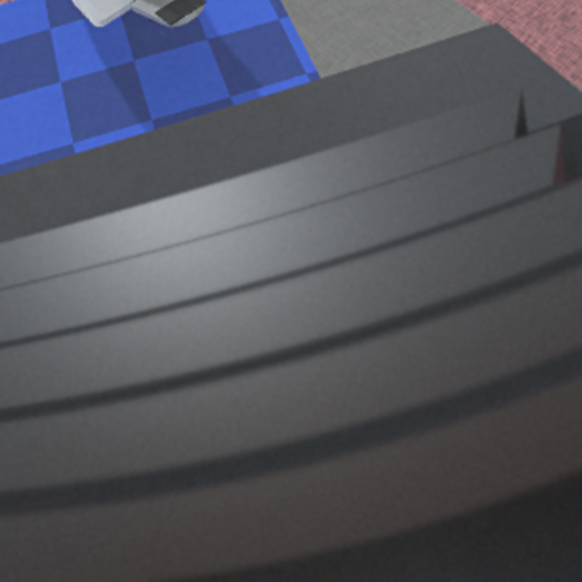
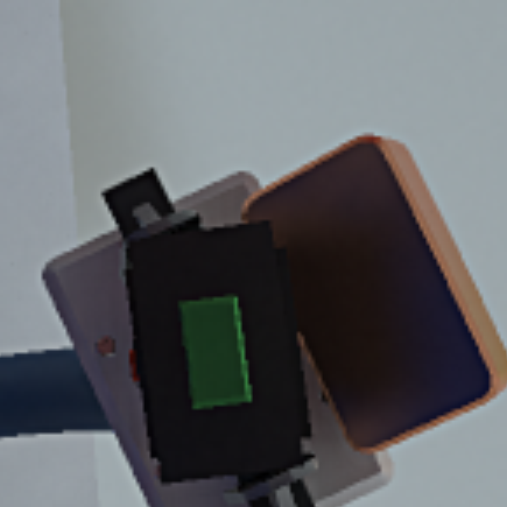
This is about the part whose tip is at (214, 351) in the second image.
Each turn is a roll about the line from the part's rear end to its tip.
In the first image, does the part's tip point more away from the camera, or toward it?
Away
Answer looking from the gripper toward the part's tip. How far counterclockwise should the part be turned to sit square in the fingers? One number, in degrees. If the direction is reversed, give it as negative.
-18
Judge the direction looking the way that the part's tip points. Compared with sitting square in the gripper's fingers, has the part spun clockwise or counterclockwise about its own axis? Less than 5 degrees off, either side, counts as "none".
Counterclockwise
